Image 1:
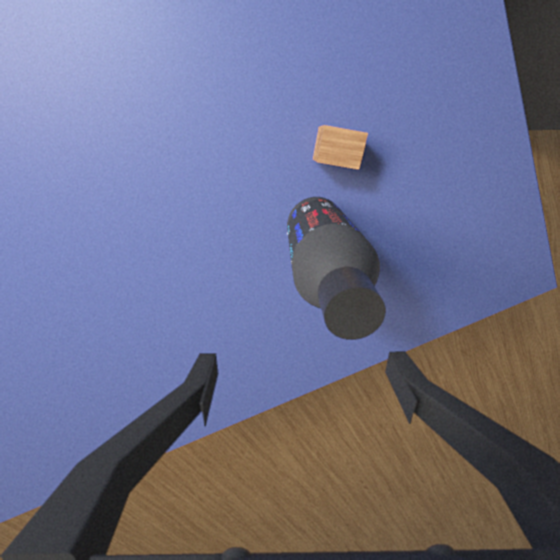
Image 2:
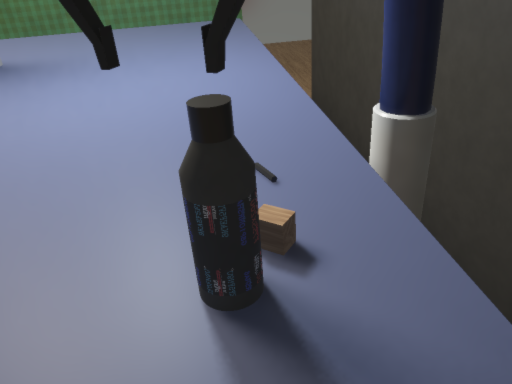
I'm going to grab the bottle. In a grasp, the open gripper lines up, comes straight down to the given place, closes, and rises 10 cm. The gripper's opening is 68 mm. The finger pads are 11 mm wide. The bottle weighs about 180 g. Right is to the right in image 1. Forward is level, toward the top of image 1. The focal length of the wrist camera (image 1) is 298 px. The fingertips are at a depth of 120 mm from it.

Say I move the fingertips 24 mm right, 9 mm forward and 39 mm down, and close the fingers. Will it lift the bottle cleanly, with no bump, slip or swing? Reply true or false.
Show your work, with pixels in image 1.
Open fingertips: [277, 295] and [410, 294]
Their height above the table: 134 mm
Way in: clear.
The fingers overlap it by 19 mm from their tips.
Width at the pads: 27 mm
Once gripped, the pads press on it head-on.
Weight: about 180 g
Center of mass: [325, 249], 1 mm horizontally from the middle of where it's gripped
The pads can hold that.
Answer: true

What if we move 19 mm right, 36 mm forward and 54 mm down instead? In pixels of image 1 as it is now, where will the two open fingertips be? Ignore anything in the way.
[267, 235] and [399, 234]

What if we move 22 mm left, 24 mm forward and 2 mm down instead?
[151, 309] and [335, 308]
